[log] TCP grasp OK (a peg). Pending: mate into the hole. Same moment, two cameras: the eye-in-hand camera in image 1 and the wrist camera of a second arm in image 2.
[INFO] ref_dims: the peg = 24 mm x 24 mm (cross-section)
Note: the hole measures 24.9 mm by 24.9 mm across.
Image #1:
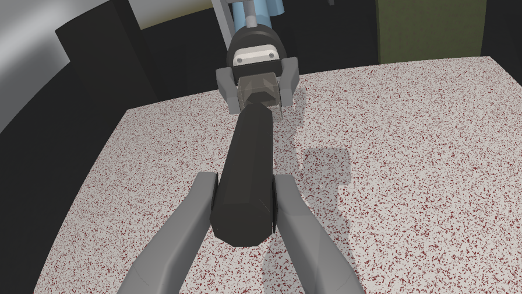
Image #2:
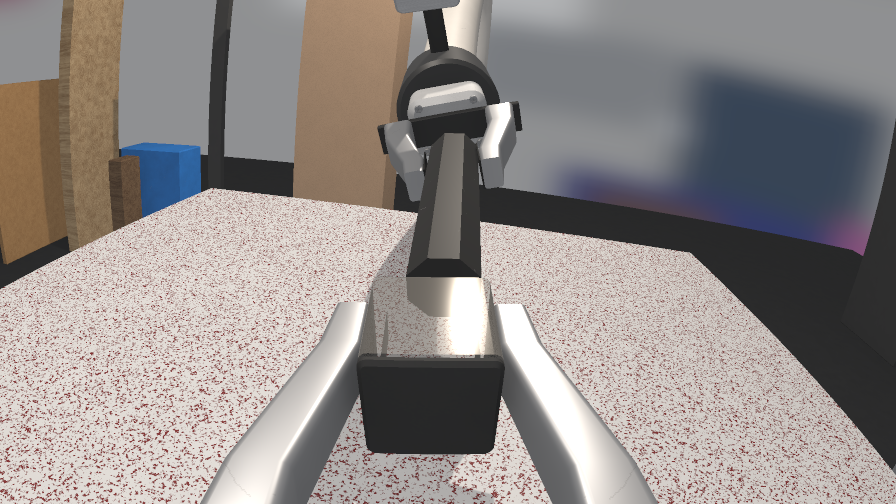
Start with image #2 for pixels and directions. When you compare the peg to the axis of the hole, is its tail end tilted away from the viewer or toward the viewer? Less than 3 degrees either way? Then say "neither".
Toward

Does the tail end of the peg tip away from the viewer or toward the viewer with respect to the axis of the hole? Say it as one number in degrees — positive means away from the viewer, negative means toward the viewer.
-5

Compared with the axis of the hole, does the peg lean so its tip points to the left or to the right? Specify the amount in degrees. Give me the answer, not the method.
Left, 4 degrees

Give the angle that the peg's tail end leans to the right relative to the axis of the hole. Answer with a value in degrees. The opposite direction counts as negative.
4
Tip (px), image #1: (256, 119)
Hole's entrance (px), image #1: (260, 106)
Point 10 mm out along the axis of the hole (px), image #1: (261, 112)
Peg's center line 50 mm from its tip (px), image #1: (251, 152)
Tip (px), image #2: (443, 289)
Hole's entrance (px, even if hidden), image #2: (431, 324)
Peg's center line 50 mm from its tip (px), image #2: (449, 212)
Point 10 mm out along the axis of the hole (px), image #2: (431, 304)
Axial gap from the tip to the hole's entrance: 19 mm
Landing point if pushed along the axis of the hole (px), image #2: (444, 325)
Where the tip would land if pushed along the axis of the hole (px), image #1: (255, 107)
